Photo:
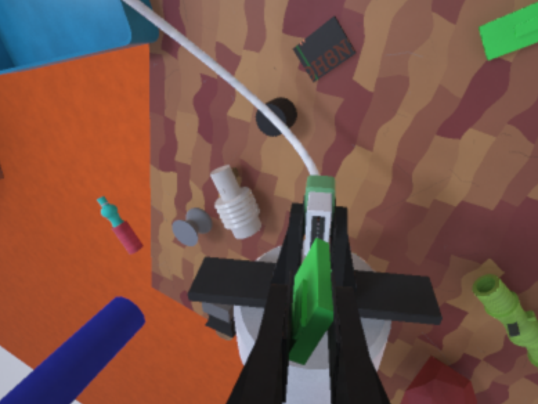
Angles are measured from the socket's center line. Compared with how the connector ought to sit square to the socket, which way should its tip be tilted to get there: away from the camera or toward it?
Toward it
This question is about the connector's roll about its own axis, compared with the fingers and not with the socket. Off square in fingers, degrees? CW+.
+22.6°
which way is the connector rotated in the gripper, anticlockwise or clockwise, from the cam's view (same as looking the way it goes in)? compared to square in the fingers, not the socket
clockwise
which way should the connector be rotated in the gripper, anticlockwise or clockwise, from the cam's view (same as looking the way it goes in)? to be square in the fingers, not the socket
anticlockwise
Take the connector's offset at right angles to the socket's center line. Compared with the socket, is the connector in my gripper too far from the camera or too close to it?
It's too close to the camera.
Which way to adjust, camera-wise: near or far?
Far.
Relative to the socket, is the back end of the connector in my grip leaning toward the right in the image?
Yes
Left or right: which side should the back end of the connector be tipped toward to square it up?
Left
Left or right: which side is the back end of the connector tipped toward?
Right
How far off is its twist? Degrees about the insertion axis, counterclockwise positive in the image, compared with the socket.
-21.6
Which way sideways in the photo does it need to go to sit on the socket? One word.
right
